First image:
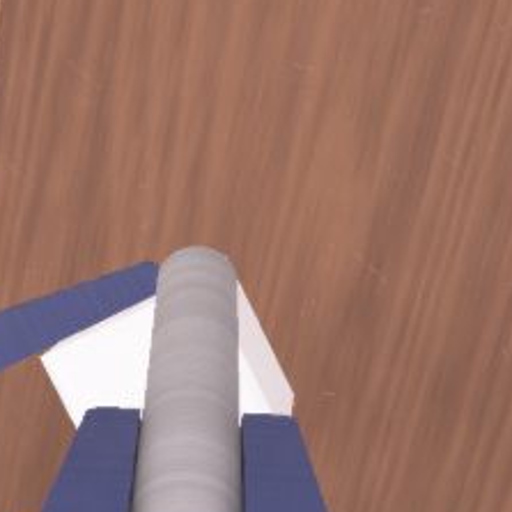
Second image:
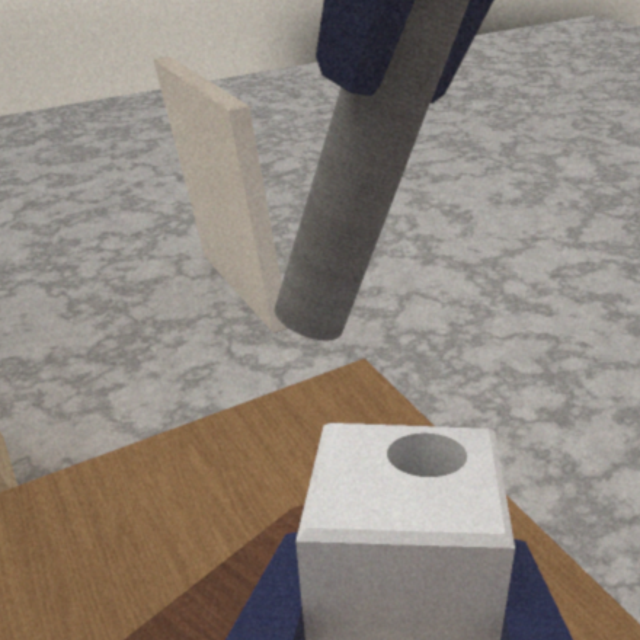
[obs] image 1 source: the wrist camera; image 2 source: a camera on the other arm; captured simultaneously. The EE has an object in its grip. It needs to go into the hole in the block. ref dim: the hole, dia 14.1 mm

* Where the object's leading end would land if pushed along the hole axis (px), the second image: (315, 413)

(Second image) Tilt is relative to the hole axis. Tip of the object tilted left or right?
Left

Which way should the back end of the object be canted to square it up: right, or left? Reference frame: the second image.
It should be canted left.

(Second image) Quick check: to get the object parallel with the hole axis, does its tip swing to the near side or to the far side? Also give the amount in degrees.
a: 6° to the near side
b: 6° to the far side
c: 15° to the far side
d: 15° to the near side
a

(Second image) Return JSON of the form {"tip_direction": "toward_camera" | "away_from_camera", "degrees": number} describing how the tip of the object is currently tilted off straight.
{"tip_direction": "away_from_camera", "degrees": 6}
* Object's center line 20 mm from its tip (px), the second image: (346, 210)
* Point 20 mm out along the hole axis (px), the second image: (432, 347)

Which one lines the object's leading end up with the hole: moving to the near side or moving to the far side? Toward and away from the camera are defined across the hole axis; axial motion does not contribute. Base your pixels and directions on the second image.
Near side
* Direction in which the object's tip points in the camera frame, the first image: [0.01, -0.53, 0.85]

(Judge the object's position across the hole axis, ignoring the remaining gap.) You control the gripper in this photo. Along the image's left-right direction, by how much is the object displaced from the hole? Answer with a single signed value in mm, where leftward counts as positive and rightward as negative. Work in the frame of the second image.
+20 mm

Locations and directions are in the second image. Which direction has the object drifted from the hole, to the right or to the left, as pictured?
It has drifted to the left.
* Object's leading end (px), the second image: (309, 319)
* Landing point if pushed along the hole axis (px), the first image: (211, 266)
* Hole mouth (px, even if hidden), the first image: (198, 405)
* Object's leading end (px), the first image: (197, 282)
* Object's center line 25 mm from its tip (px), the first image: (193, 374)
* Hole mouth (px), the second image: (427, 454)
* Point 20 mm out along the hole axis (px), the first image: (182, 439)
